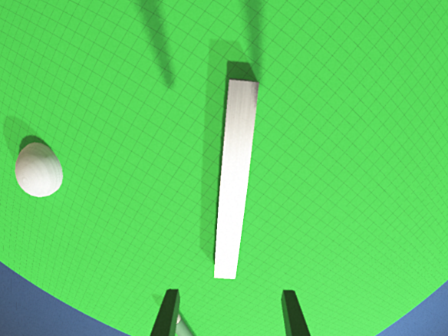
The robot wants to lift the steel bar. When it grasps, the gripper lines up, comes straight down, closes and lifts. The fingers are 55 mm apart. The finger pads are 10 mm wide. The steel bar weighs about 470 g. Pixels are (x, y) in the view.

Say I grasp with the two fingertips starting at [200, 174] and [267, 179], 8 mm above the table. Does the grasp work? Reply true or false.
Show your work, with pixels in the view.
Way in: clear.
The fingers overlap it by 8 mm from their tips.
Width at the pads: 20 mm
Once gripped, the pads press on it head-on.
Weight: about 470 g
Center of mass: [232, 194], 16 mm horizontally from the middle of where it's gripped
The pads can hold that.
Answer: true
